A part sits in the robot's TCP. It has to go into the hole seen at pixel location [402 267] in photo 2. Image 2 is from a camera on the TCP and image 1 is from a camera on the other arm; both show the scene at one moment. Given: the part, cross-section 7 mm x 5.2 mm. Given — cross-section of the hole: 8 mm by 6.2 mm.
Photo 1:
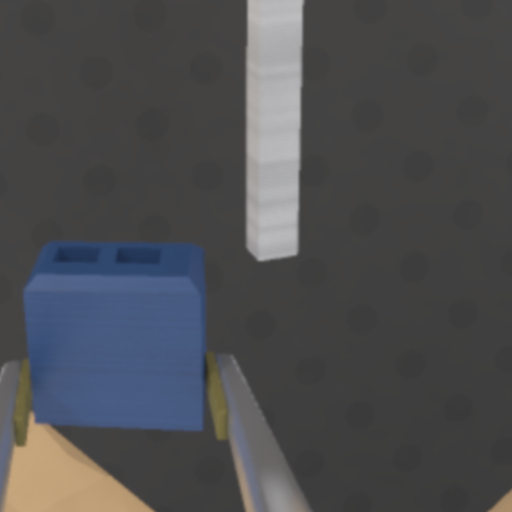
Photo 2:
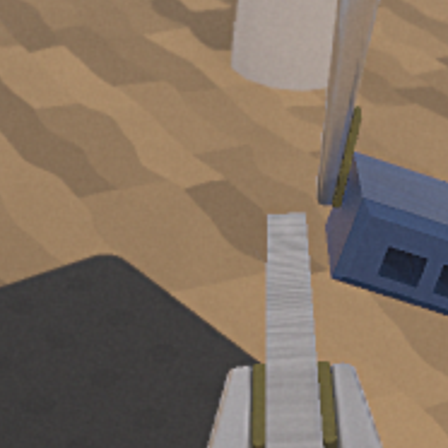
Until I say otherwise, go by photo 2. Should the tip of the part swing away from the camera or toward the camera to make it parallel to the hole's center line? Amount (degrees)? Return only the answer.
0 degrees
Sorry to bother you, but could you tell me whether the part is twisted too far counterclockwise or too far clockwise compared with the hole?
Counterclockwise
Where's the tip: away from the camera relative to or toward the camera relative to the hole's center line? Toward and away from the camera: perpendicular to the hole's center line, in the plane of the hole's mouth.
Toward
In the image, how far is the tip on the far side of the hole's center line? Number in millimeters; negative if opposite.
-12.0
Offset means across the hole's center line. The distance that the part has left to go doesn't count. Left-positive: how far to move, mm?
-20.0 mm
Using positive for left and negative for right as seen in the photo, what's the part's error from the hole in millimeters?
+20.0 mm
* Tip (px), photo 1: (271, 251)
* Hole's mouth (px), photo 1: (138, 255)
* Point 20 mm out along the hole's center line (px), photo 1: (134, 150)
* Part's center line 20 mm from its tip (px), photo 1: (273, 142)
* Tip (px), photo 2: (286, 226)
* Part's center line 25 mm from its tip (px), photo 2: (288, 284)
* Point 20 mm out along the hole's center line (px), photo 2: (414, 314)
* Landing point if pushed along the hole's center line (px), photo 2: (286, 223)
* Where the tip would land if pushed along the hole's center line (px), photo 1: (271, 261)
